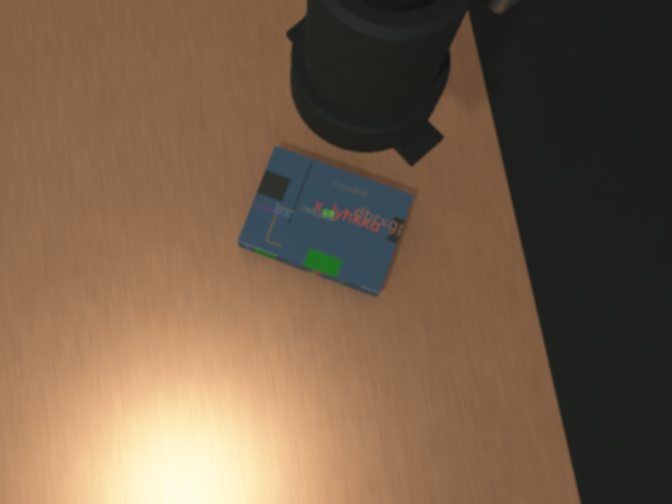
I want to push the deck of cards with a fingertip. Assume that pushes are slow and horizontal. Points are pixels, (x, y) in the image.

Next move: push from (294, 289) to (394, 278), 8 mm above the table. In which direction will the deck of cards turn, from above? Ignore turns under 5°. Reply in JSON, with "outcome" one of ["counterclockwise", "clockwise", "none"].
{"outcome": "counterclockwise"}
